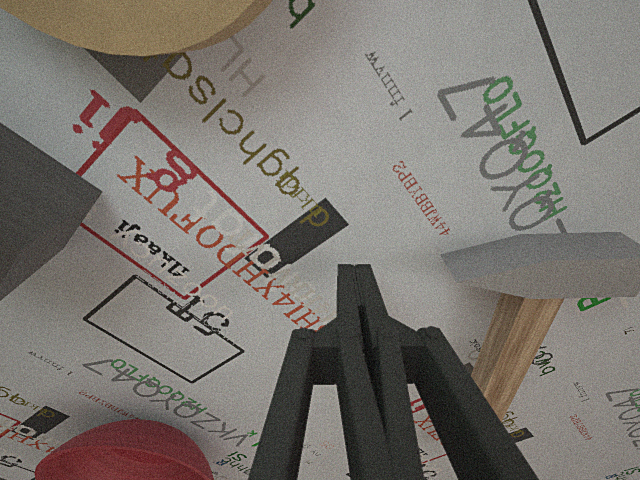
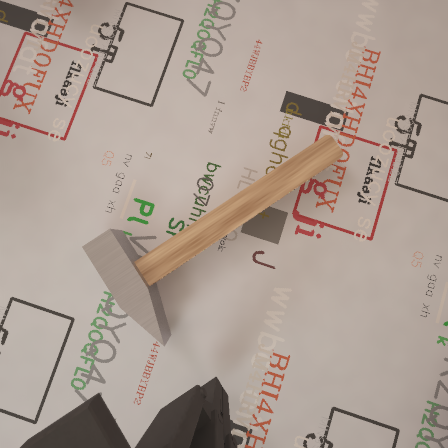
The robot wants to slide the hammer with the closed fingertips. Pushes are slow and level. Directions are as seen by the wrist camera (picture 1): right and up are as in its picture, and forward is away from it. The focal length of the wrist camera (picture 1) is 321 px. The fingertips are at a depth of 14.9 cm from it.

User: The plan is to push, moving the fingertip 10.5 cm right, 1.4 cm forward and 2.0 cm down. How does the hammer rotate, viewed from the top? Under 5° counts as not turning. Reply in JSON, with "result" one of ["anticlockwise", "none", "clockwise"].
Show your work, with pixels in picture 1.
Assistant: The push goes from (352, 281) to (557, 317).
In picture 1, it goes mostly right.
The center of mass is at (546, 282). Projected to the push's height, it's at (550, 286).
The push's line passes below the center of mass.
Pushing right, below the center of mass, turns it counterclockwise.
Answer: {"result": "anticlockwise"}
